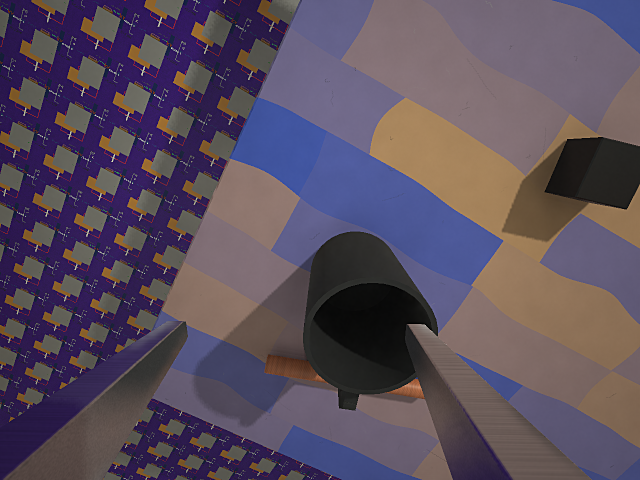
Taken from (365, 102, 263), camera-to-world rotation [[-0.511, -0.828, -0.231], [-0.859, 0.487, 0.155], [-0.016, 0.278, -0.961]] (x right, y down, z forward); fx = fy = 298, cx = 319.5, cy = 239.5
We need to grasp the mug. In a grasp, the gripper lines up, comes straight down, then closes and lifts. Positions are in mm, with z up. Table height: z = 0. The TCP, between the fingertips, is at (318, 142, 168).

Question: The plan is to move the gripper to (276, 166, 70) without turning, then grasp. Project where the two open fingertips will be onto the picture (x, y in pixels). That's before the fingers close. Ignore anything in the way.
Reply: (256, 310) and (365, 311)

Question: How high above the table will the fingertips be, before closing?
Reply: 70 mm

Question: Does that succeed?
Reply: Yes

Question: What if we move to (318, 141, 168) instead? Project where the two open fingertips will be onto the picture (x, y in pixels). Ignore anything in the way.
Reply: (188, 328) and (407, 330)

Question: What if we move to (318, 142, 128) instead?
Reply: (223, 282) and (384, 284)
